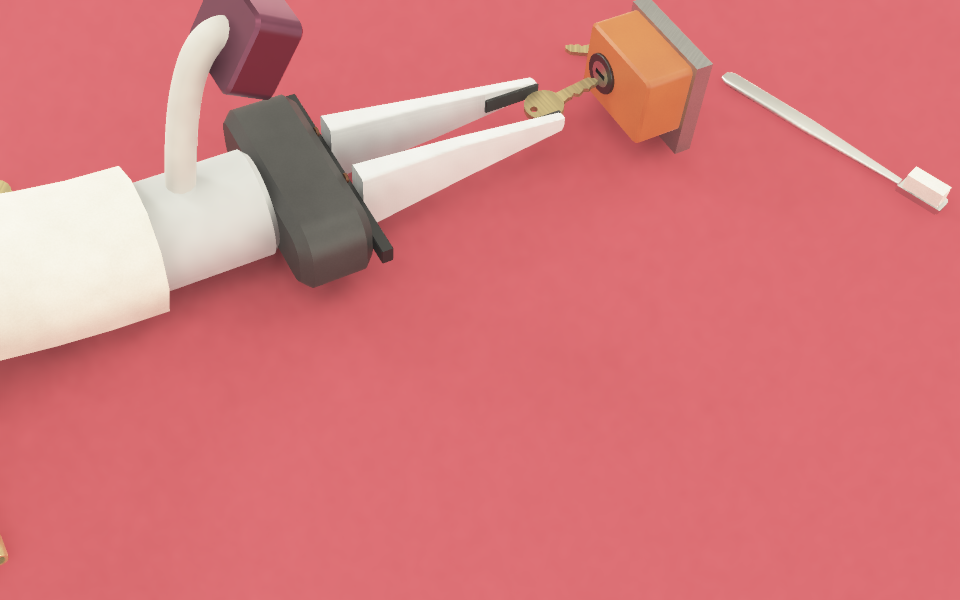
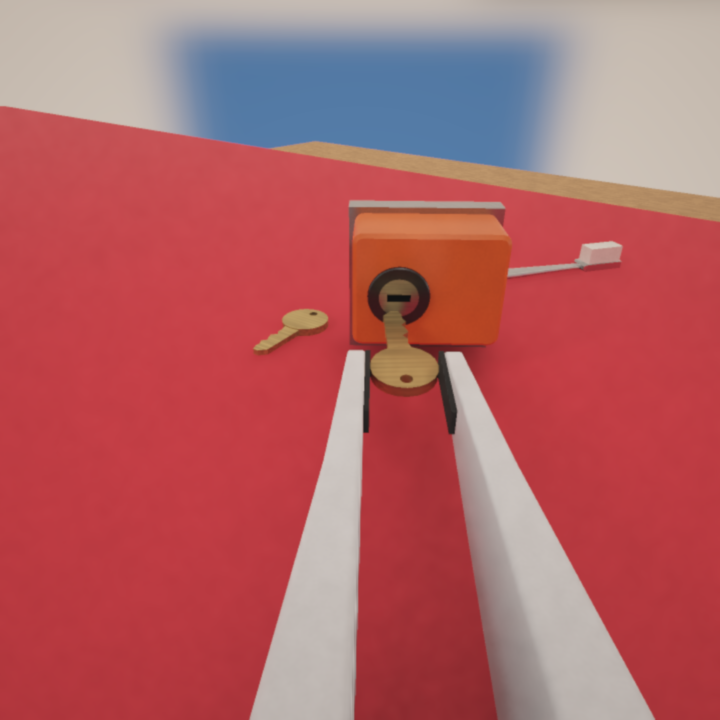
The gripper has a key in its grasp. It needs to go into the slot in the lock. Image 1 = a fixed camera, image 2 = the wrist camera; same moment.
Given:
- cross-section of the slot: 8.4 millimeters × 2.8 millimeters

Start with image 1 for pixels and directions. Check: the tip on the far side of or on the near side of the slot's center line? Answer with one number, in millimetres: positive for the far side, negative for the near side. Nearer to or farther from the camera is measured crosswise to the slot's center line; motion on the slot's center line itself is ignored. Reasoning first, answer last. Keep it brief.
Image 1: tip at (596, 81), slot at (600, 74)
Image 2: tip at (394, 313), slot at (398, 298)
Let g be the gap along the axis, d the offset away from image 1's camera, and s the offset downward in image 1
s ≈ 2.9 mm
In image 1 it looks 2.9 mm out along the axis: 0.88 g + 0.48 d = 2.9
In image 2 it looks -2.1 mm across the axis (right is positive): -0.76 d + 0.65 s = -2.1
Solving: g = 0.4 mm, d = 5.2 mm
So: 5.2
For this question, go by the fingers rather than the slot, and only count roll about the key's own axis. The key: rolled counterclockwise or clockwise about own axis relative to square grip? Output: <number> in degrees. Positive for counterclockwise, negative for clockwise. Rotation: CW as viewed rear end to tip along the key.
0
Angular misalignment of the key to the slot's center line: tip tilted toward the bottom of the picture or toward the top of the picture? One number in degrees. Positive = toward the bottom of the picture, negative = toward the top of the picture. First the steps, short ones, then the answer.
Tip at (596, 81)
30 mm back along its center line: (549, 104)
If it were straight, that would be at (548, 97)
The difference has a component of 6.7 px toward the bottom of the picture
At about 1.93 px/mm, that's 6.7 / 1.93 = 3.5 mm
Its rear end leans asin(3.5 / 30) = 7° that way, so its tip points toward the top of the picture
So: -7
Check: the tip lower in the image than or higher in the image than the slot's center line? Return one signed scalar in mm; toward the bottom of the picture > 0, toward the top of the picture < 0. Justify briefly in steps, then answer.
Tip at (596, 81), slot at (600, 74)
Gap along the axis ≈ 0.4 mm
Pushed straight in, it lands at (597, 81)
Its miss has a component of 5.6 px toward the bottom of the picture
Scale that way ≈ 1.91 px/mm
Offset = 5.6 / 1.91 = 2.9 mm
So: 2.9
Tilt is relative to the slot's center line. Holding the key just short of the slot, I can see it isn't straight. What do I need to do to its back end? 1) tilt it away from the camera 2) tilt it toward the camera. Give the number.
2
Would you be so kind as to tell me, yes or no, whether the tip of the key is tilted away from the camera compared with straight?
No
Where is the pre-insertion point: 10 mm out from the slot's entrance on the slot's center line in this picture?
(583, 79)
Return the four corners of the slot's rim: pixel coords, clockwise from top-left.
(596, 67), (604, 77), (603, 81), (595, 71)
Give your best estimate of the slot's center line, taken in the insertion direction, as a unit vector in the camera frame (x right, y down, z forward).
[0.88, -0.35, 0.33]
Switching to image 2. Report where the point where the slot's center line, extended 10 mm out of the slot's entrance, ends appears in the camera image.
(399, 310)
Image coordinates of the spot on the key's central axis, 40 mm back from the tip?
(406, 383)
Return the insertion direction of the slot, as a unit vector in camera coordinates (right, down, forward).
[0.03, -0.51, 0.86]
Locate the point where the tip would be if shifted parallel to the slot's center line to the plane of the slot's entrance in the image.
(394, 313)
